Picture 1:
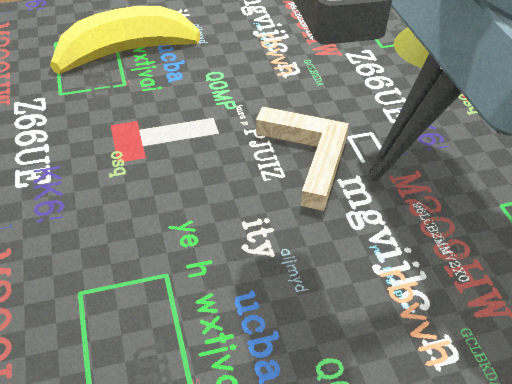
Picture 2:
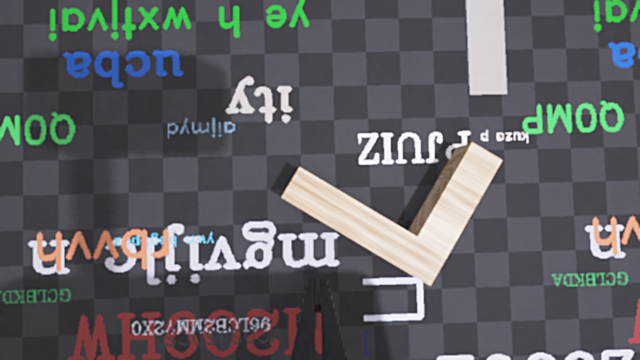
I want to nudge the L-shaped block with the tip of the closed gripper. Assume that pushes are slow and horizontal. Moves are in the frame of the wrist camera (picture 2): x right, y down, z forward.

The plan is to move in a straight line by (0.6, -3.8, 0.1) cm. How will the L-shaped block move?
It slides, and turns clockwise by about 15° (seen from above).

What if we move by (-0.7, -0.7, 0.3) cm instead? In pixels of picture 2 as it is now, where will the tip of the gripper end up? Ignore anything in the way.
(302, 263)

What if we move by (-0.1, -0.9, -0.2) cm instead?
(315, 262)

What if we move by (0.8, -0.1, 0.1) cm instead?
(335, 279)

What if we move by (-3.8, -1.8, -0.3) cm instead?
(235, 243)

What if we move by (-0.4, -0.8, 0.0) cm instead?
(309, 264)
